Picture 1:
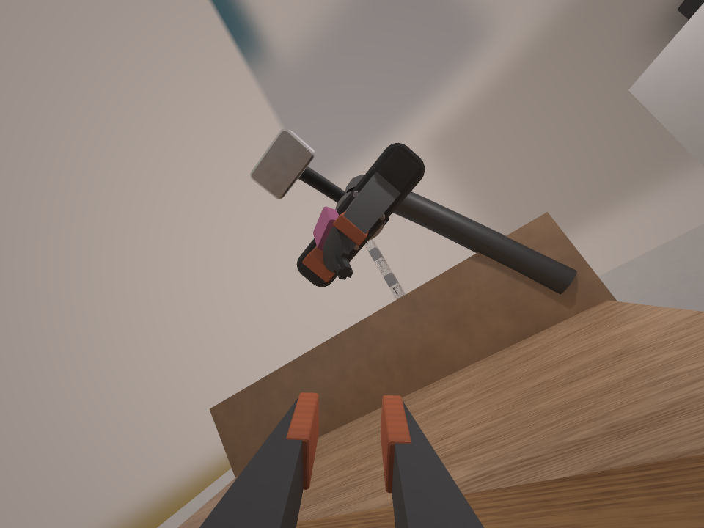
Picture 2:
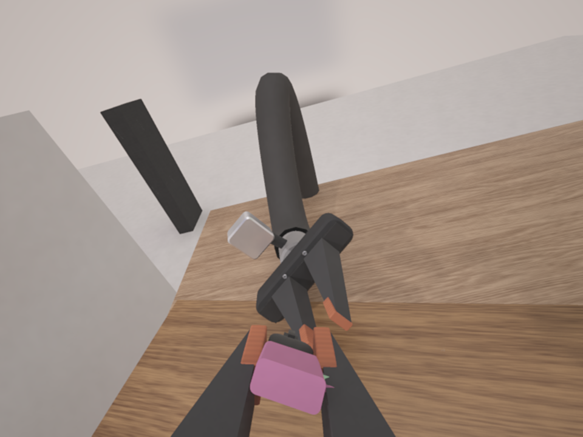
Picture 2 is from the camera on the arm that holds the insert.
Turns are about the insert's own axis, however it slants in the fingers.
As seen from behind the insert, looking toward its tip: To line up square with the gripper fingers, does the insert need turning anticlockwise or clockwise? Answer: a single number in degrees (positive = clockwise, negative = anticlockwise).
-15
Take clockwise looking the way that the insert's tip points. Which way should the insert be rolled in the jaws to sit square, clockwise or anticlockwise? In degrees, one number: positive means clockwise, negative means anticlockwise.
-15
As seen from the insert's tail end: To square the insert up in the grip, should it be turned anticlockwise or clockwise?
anticlockwise
